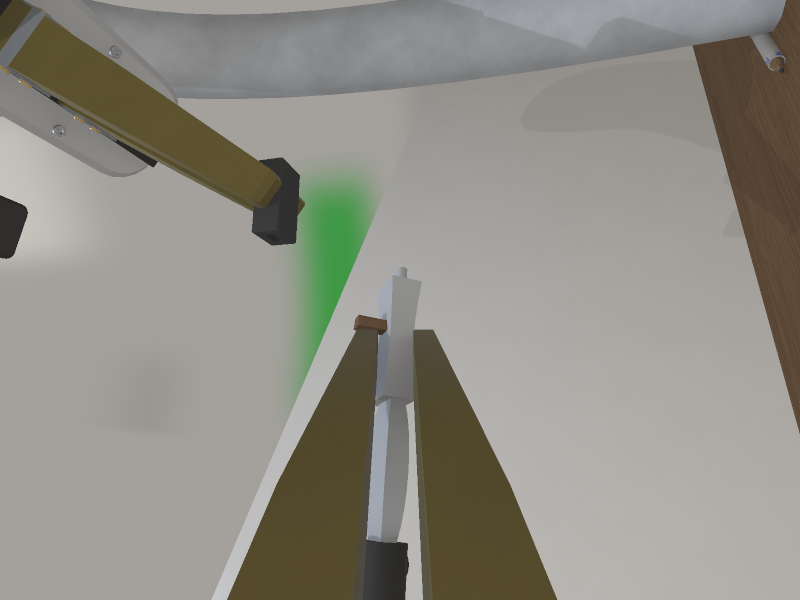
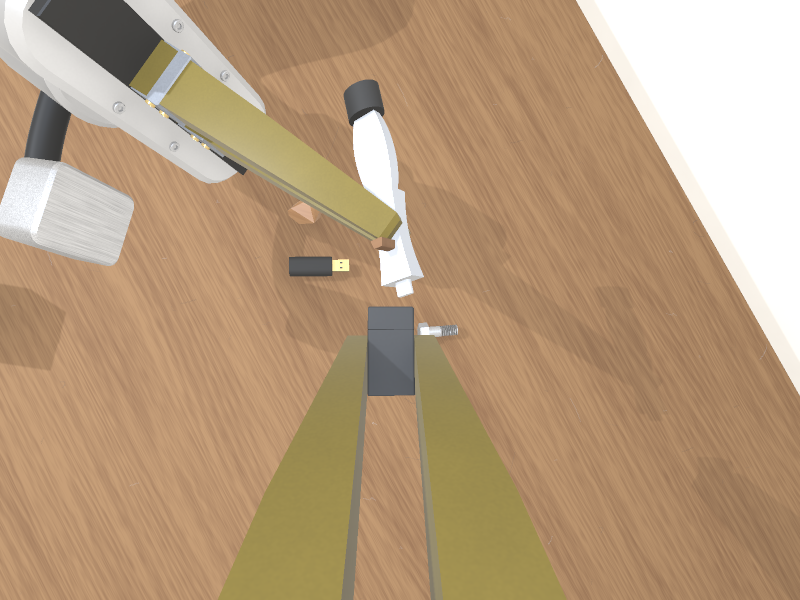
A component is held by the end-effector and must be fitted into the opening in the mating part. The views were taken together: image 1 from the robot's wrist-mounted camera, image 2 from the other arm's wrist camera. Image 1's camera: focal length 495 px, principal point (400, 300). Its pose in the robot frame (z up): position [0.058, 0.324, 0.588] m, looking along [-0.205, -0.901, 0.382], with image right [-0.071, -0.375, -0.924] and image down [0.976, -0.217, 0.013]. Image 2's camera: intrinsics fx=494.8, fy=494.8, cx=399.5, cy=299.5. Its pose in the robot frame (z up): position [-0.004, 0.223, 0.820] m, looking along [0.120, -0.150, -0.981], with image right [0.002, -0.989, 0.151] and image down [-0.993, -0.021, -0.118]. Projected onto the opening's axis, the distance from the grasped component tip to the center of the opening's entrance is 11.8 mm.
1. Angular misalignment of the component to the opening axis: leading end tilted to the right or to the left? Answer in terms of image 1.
Right

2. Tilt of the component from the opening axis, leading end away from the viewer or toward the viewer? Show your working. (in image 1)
If it were straight, the component would be seen about 73° from end-on
It's seen about 62° from end-on
Its back end leans 73 - 62 = 11° toward the viewer, so its leading end points away from the viewer
Answer: Away

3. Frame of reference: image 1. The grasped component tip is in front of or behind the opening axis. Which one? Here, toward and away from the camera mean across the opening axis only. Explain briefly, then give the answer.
Image 1: leading end at (400, 271), opening at (274, 238)
Image 2: leading end at (405, 295), opening at (390, 308)
Let g be the gap along the axis, d the offset away from image 1's camera, and s the offset to the right in image 1
s ≈ 38.3 mm
In image 1 it looks 6.2 mm out along the axis: 0.94 g + 0.33 d - 0.04 s = 6.2
In image 2 it looks 5.5 mm across the axis (right is positive): 0.93 d + 0.38 s = 5.5
Solving: g = 11.6 mm, d = -9.7 mm
Answer: In front

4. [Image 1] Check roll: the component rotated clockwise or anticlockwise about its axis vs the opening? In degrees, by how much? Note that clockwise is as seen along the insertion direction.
35° clockwise

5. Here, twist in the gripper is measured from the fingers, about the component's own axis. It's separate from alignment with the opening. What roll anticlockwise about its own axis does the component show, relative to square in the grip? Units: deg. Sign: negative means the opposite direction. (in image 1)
-20
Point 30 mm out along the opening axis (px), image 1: (267, 333)
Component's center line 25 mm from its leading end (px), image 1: (394, 351)
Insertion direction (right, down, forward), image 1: [0.01, -0.97, 0.23]
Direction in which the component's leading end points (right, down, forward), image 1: [0.06, -0.91, 0.41]
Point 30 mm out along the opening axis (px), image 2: (390, 208)
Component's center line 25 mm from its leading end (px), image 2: (391, 230)
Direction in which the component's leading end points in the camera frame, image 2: [0.21, 0.96, -0.18]
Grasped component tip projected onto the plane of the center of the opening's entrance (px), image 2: (406, 327)
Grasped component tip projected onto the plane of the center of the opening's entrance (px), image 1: (400, 234)
